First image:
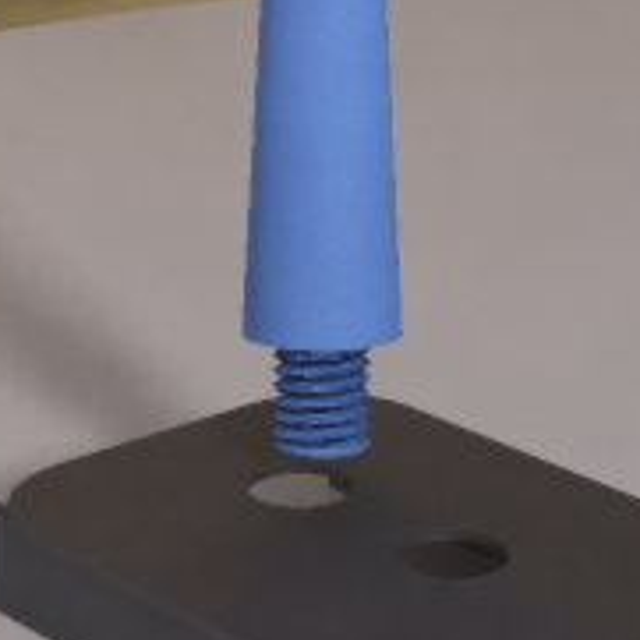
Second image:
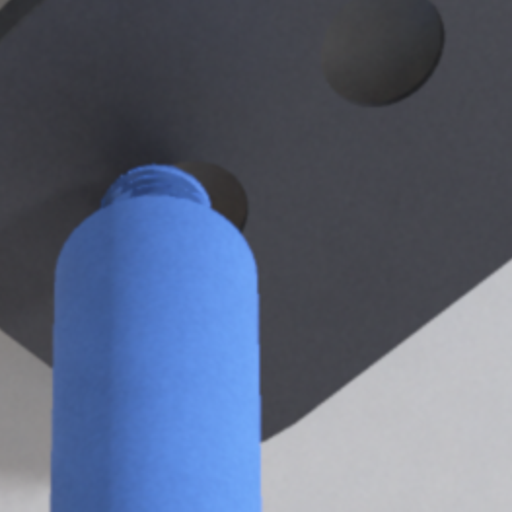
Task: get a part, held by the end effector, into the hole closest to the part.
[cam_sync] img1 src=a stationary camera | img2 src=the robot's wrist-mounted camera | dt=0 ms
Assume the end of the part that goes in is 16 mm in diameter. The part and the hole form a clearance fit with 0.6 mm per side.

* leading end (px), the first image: (321, 446)
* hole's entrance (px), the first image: (300, 485)
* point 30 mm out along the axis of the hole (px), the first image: (299, 307)
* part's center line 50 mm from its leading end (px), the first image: (322, 139)
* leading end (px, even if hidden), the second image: (156, 212)
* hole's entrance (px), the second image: (189, 214)
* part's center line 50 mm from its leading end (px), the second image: (155, 444)
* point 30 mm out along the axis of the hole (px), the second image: (228, 333)
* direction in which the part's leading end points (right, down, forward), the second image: [0.00, -0.60, 0.80]
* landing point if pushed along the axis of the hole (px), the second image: (151, 197)
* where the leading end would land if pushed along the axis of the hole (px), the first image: (321, 472)
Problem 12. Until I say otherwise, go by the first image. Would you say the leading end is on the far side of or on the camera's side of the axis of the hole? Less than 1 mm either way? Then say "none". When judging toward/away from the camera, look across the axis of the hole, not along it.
far side
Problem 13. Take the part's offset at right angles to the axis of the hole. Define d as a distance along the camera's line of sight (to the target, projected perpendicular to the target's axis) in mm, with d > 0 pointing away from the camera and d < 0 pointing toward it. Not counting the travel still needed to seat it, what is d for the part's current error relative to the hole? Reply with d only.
5
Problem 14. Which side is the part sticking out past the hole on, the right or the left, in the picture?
right
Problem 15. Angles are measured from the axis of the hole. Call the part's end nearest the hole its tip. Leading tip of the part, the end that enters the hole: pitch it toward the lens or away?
Away
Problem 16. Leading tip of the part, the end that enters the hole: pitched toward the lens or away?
Toward the lens
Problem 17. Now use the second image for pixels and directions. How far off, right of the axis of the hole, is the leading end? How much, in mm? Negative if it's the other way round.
-5
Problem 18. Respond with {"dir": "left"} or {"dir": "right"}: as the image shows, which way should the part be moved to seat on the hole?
{"dir": "right"}
